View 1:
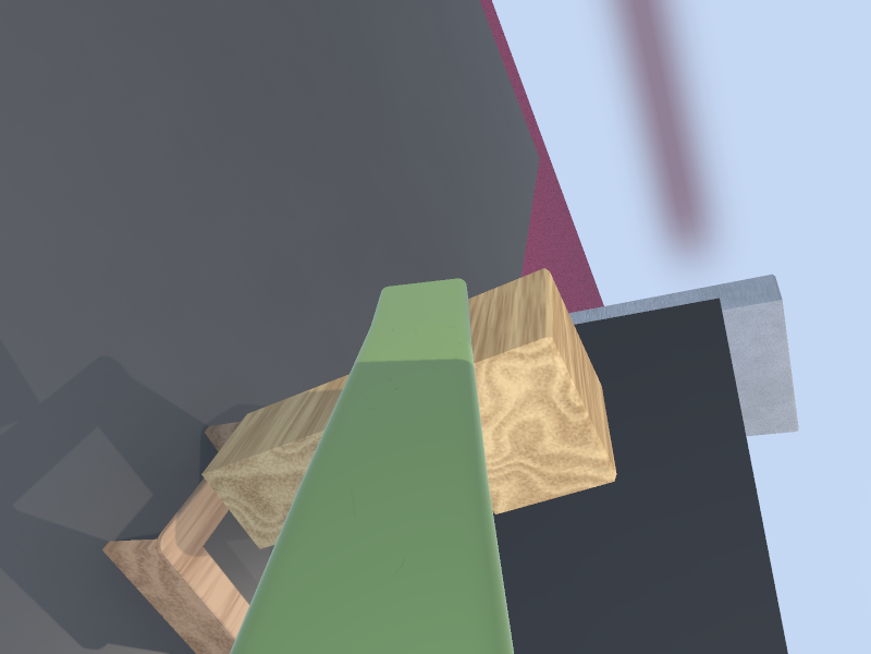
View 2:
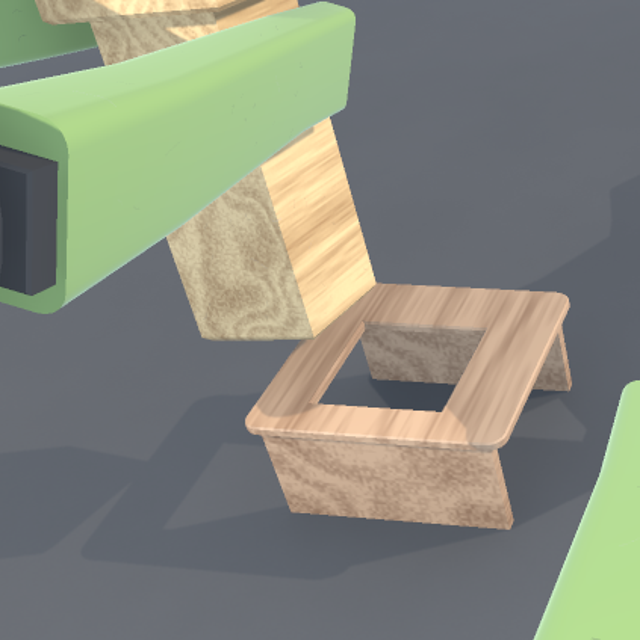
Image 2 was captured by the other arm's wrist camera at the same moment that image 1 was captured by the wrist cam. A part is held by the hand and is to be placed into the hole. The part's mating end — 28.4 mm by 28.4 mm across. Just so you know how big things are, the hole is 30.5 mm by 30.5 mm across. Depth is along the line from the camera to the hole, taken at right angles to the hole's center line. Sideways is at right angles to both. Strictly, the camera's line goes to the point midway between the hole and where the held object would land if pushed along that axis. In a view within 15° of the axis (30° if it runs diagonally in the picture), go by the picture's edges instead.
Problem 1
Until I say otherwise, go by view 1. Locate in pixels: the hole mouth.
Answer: [257, 538]
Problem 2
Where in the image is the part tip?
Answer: [250, 479]
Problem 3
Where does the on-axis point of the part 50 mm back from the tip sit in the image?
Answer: [394, 429]
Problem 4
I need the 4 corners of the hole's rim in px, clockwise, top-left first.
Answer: [258, 469], [302, 532], [257, 612], [204, 546]
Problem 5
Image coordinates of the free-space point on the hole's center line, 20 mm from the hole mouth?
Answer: [307, 536]
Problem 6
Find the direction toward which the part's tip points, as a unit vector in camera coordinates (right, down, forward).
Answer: [-0.88, 0.35, 0.31]
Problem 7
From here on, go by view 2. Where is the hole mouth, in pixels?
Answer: [400, 364]
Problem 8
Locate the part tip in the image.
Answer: [292, 314]
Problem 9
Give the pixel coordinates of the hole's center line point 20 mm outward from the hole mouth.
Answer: [380, 292]
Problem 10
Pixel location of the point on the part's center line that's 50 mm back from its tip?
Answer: [224, 99]
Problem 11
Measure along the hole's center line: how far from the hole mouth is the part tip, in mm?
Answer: 12 mm
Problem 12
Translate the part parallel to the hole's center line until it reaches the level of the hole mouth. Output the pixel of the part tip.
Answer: [306, 355]
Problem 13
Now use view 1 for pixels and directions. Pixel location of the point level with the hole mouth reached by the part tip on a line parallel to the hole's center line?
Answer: [221, 482]
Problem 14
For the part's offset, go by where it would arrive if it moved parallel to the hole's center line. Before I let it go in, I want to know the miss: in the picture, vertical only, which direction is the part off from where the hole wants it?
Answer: Up
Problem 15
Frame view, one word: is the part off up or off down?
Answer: up
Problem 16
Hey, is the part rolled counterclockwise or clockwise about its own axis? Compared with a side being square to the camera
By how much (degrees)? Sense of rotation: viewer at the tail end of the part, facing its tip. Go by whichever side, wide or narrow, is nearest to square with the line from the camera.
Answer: Counterclockwise, 29°
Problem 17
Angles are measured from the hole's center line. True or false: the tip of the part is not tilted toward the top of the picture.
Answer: True
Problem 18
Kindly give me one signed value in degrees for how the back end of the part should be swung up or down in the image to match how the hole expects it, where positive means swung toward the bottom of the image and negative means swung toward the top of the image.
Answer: +11°
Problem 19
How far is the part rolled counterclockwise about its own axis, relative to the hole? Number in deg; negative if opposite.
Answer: -4
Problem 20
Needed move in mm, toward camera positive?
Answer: -16 mm
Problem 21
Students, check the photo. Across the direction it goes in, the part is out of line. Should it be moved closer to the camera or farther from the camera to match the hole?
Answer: Farther
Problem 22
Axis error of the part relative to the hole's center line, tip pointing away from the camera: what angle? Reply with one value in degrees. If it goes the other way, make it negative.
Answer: -3
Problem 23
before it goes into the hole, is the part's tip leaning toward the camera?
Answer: yes
